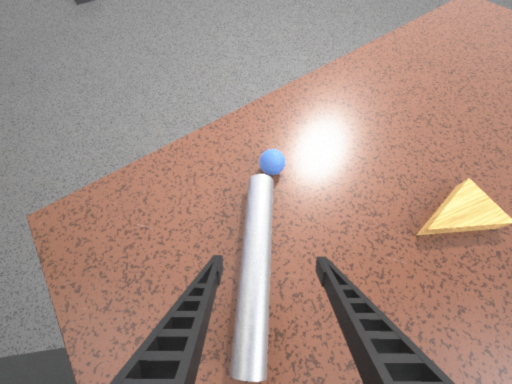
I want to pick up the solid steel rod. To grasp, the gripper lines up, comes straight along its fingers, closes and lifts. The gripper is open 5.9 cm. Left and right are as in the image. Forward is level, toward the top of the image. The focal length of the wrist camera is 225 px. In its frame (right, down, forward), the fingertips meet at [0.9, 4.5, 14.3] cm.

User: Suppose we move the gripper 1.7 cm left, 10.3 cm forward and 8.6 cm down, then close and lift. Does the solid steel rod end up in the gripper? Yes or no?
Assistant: No

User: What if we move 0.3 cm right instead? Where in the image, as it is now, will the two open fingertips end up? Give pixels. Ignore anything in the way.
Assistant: [227, 262] and [320, 263]

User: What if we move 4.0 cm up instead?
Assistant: [213, 244] and [335, 246]

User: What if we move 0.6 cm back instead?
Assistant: [222, 272] and [317, 273]

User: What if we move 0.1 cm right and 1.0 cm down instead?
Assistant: [225, 265] and [313, 266]
